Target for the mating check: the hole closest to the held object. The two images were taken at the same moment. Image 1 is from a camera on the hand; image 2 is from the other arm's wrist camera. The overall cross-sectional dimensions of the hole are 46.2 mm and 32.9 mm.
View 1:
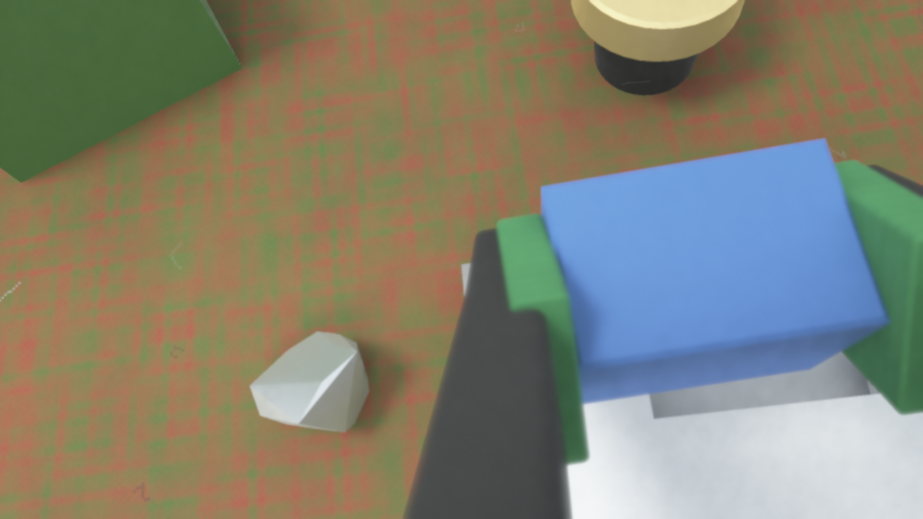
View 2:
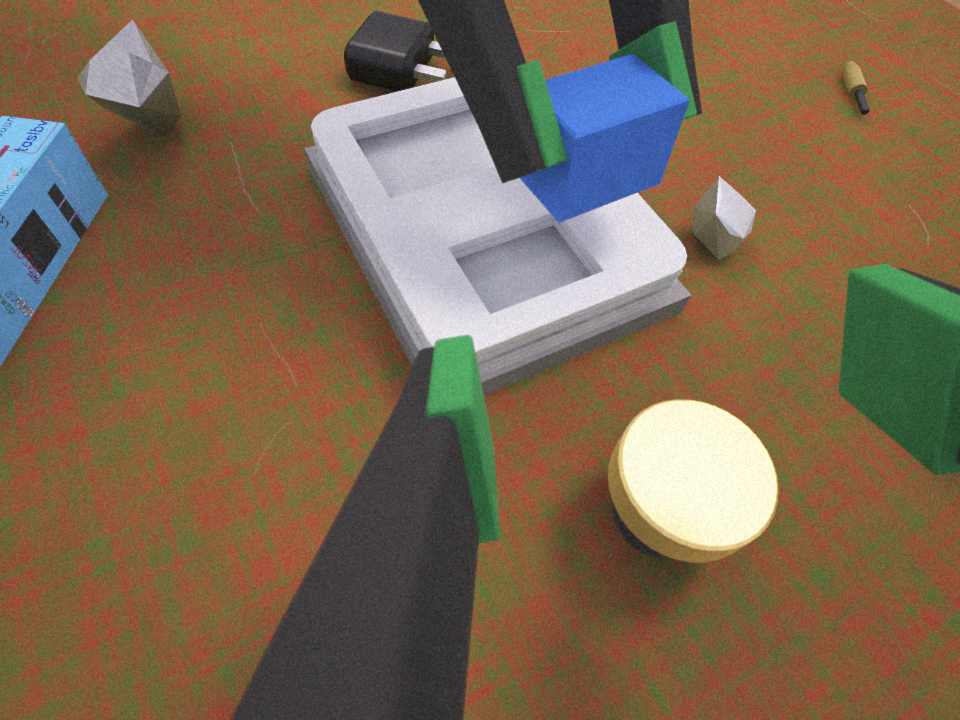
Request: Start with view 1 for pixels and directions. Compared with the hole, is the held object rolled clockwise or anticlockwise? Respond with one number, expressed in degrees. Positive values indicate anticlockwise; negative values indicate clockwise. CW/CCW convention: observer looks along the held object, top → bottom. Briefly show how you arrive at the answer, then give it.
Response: Across its bottom, its midline runs from [559, 330] to [780, 294]
Matched to the hole, that would run from [559, 326] to [781, 299]
So it's rolled about 2° anticlockwise
Answer: 2
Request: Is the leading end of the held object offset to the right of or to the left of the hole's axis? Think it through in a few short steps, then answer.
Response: Bottom at [669, 312], hole at [750, 327]
Gap along the axis ≈ 26.8 mm
Pushed straight in, it lands at [650, 351]
Its miss has a component of 102.4 px to the left
Scale that way ≈ 4.91 px/mm
Offset = 102.4 / 4.91 = 20.9 mm
Answer: Left
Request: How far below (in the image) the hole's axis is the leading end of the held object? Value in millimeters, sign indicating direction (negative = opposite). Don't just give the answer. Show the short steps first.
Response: Bottom at [669, 312], hole at [750, 327]
Gap along the axis ≈ 26.8 mm
Pushed straight in, it lands at [650, 351]
Its miss has a component of 21.3 px toward the bottom of the picture
Scale that way ≈ 4.66 px/mm
Offset = 21.3 / 4.66 = 4.6 mm
Answer: 4.6
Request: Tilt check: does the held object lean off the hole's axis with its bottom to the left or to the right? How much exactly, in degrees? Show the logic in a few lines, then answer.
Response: Bottom at [669, 312]
30 mm back along its center line: [703, 253]
If it were straight, that would be at [701, 245]
The difference has a component of 1.1 px to the right
At about 7.46 px/mm, that's 1.1 / 7.46 = 0.1 mm
Its top leans asin(0.1 / 30) = 0° that way
Answer: 0°
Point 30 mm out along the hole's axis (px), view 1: [793, 277]
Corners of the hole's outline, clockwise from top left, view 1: [624, 269], [840, 241], [888, 392], [653, 419]
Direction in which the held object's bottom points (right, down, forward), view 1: [0.11, 0.34, 0.93]
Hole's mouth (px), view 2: [525, 259]
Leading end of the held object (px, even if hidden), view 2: [586, 180]
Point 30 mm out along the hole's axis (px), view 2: [537, 195]
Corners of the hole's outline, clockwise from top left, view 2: [447, 247], [557, 210], [604, 270], [490, 314]
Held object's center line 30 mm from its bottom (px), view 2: [605, 97]
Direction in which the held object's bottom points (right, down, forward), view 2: [-0.04, 0.56, 0.83]
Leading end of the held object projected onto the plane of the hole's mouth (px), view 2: [571, 236]
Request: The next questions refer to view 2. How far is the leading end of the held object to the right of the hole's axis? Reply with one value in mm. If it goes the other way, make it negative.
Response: 14.6
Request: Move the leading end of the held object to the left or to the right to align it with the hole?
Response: Left
